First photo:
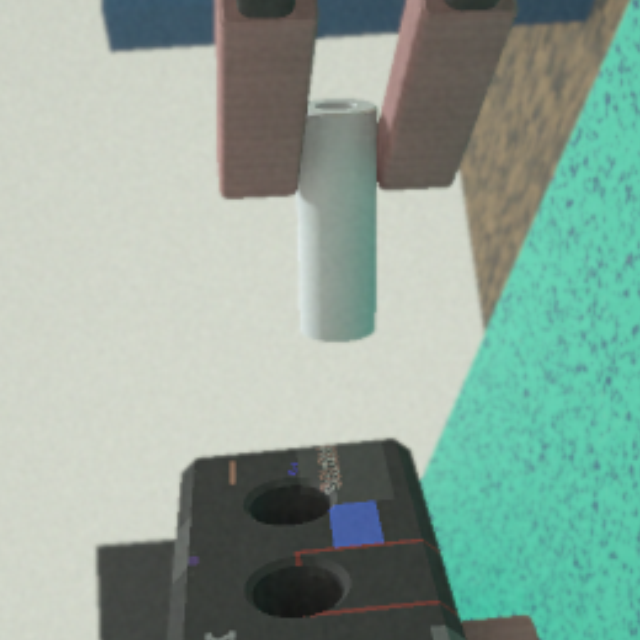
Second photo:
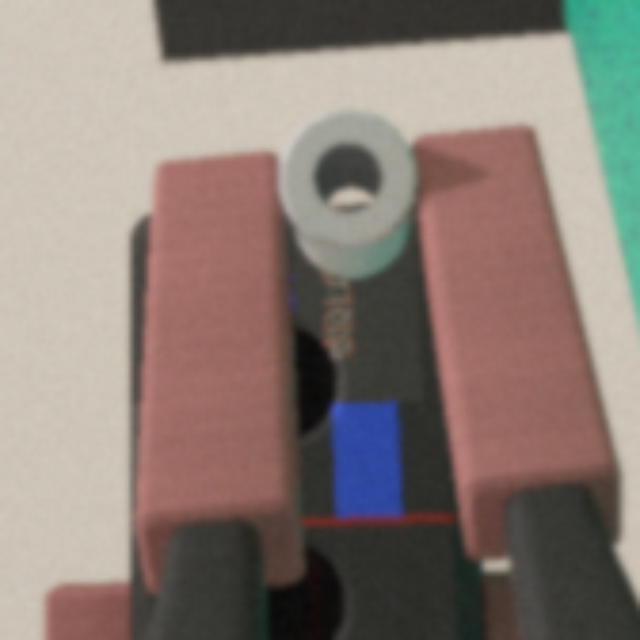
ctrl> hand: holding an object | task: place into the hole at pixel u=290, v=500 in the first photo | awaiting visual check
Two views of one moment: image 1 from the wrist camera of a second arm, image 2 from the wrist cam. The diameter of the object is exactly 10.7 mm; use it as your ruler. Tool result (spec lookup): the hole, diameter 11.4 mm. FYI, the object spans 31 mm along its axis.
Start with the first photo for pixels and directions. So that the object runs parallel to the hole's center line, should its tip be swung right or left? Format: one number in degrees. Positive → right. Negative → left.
4
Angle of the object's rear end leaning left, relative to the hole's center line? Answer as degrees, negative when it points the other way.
-4
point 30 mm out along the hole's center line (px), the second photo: (243, 380)
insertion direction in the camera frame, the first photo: [0.09, 0.88, 0.46]
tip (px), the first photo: (337, 328)
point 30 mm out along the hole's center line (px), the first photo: (268, 295)
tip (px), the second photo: (351, 218)
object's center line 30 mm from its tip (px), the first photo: (335, 111)
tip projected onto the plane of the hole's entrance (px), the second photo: (365, 235)
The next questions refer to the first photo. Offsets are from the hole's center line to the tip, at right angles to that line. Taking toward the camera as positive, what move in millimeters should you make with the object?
14.3 mm
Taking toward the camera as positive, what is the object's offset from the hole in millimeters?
-14.3 mm
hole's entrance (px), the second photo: (281, 382)
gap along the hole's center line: 19.0 mm
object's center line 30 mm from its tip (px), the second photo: (348, 178)
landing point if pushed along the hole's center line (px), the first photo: (346, 446)
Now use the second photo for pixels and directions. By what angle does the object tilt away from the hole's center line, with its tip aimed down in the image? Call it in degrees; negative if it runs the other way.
1
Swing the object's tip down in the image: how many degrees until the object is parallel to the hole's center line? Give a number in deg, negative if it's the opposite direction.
-1
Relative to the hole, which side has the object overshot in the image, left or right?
Right
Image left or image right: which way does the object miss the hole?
Image right
